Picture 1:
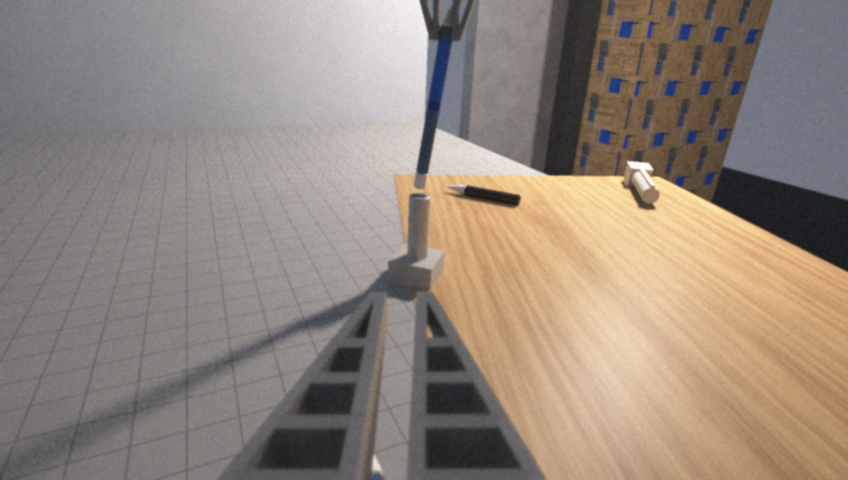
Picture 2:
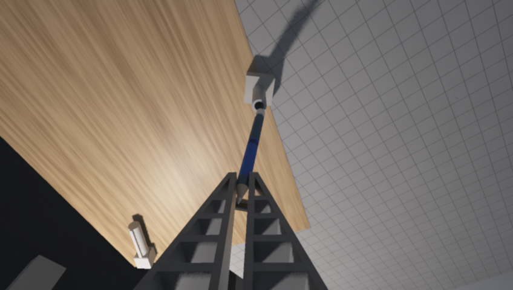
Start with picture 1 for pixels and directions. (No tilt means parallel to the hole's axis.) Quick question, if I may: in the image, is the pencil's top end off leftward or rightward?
It is off 7.7° rightward.

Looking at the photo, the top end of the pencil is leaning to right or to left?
right

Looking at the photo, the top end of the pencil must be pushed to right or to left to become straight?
left

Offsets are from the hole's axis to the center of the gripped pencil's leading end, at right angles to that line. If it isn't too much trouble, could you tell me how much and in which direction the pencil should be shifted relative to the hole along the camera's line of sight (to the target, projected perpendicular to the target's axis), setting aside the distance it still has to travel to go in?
4.4 mm toward the camera

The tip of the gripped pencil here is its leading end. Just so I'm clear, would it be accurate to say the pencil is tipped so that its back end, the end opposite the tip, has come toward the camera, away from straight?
No

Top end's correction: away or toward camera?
toward
